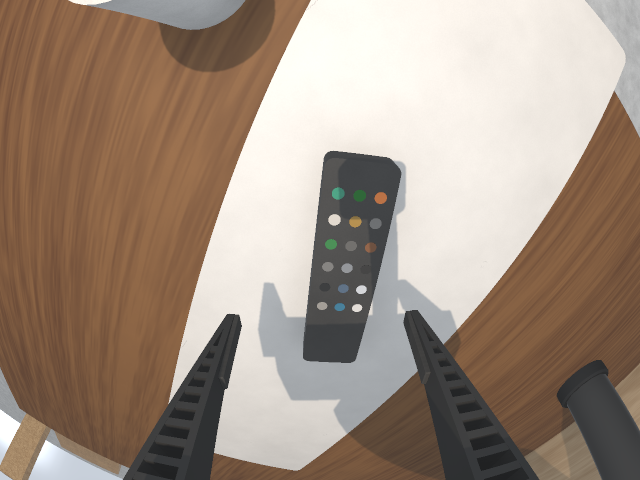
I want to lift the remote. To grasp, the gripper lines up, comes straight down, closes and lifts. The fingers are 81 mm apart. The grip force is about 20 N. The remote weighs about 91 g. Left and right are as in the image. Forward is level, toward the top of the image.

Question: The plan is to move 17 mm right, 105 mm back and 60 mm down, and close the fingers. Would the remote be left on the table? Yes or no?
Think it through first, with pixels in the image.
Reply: Open fingertips: (292, 361) and (387, 358)
Their height above the table: 6 mm
Way in: clear.
Between the pads: nothing. They close 5 mm to the side of it.
Answer: Yes

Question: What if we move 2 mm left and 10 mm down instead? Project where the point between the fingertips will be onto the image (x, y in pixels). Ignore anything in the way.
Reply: (318, 307)

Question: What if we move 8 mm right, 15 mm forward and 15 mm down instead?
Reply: (339, 276)
